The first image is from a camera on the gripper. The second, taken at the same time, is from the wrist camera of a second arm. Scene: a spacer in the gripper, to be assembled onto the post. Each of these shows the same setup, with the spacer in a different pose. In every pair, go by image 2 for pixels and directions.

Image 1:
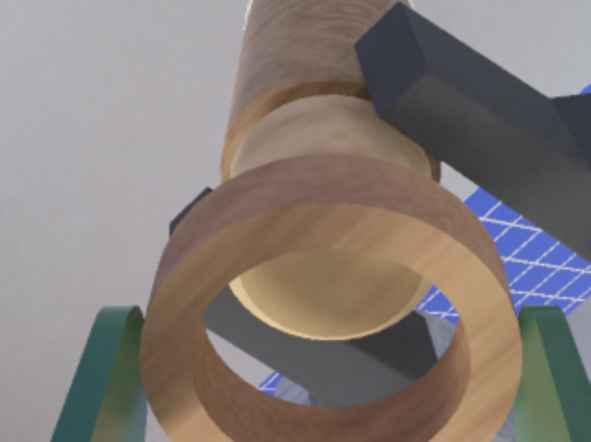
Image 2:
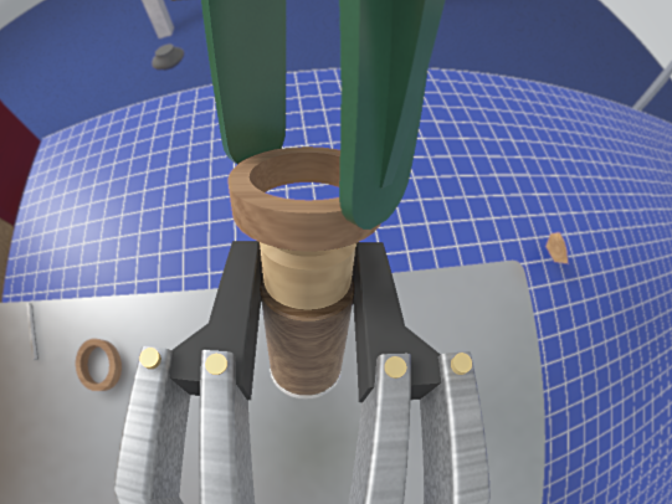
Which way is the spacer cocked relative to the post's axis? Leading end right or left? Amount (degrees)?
0°
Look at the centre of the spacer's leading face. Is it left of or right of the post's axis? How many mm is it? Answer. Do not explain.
0.0 mm
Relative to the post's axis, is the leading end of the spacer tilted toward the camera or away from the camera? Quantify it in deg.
0°
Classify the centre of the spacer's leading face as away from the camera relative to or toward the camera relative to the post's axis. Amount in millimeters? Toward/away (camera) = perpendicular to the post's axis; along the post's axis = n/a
0.0 mm
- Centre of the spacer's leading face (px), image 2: (308, 206)

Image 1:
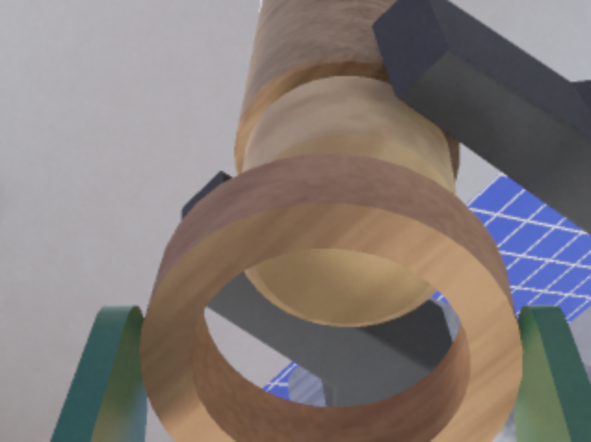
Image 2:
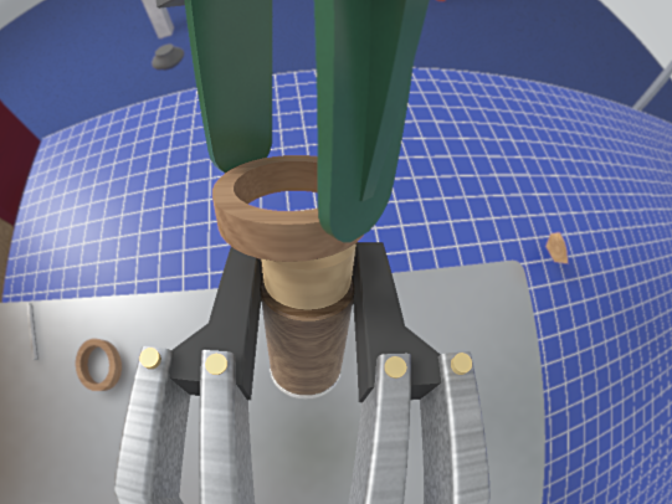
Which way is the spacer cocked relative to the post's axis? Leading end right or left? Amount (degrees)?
Right, 1°
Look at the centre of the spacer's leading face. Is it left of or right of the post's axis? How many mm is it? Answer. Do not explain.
Left, 3.4 mm
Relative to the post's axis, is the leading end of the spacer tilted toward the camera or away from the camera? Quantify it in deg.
Toward, 1°
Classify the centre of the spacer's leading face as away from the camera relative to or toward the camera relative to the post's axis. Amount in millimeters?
Toward, 1.0 mm
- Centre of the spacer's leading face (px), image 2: (293, 215)

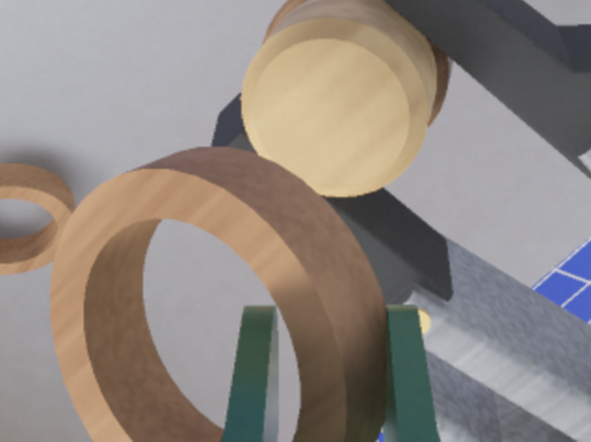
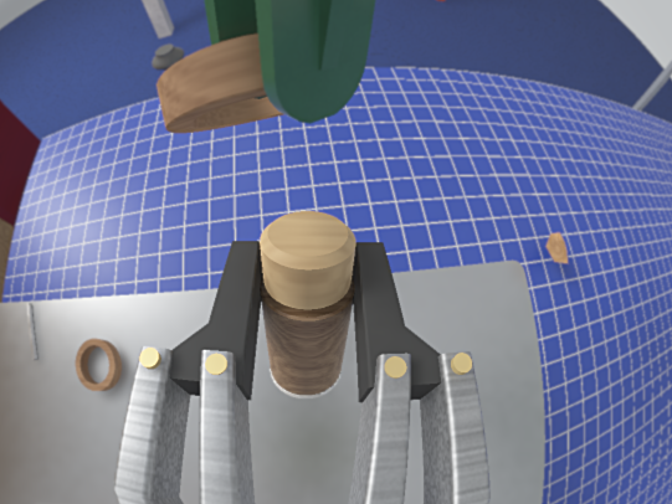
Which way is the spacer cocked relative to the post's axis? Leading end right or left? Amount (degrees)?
Right, 10°
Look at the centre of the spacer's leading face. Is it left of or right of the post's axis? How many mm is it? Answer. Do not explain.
Left, 9.3 mm
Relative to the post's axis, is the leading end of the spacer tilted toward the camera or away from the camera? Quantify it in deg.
Toward, 20°
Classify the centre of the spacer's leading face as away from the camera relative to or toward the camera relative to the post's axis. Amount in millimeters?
Toward, 3.6 mm
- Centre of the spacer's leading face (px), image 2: (258, 109)

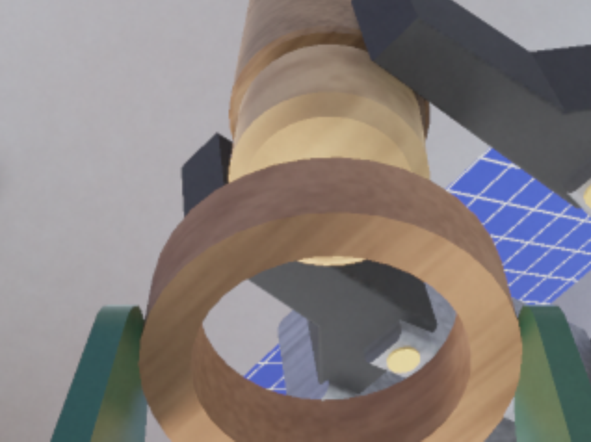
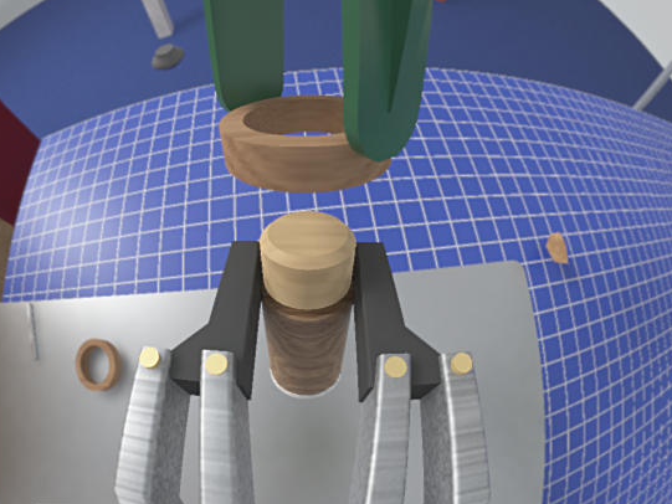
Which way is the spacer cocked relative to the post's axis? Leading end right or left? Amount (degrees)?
Right, 1°
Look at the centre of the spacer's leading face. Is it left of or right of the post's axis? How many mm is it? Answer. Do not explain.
0.0 mm
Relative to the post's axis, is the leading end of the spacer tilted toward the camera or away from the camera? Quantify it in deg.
Away, 3°
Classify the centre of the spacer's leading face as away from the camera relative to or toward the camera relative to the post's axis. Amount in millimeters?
0.0 mm
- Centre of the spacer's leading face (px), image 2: (308, 152)

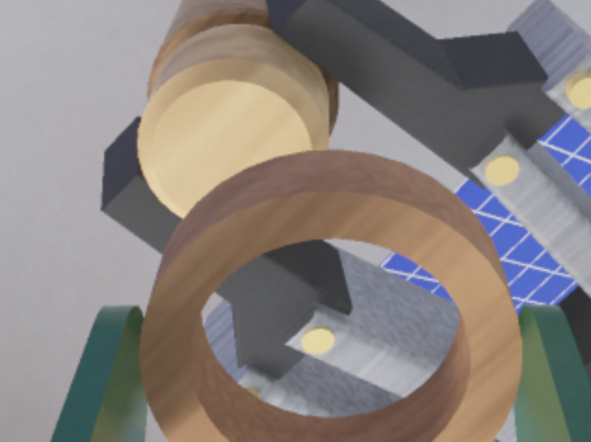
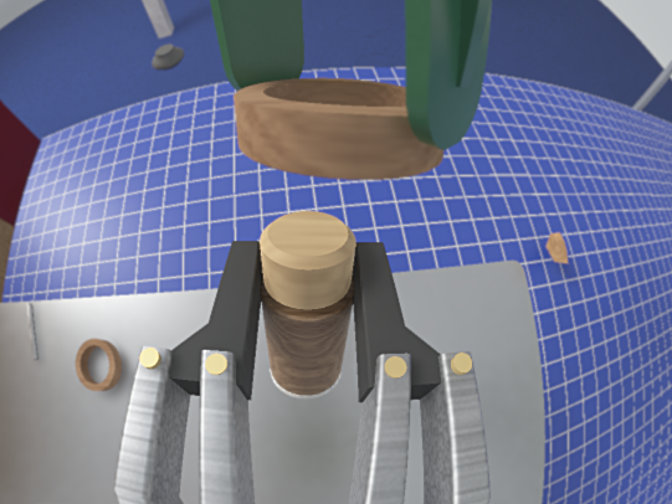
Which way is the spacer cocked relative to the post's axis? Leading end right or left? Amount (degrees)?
0°
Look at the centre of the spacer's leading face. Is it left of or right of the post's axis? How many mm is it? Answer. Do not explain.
Right, 6.0 mm
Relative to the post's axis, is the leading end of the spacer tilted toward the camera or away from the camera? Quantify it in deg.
0°
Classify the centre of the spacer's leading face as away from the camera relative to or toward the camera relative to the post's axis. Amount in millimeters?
Toward, 10.6 mm
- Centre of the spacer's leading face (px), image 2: (341, 138)
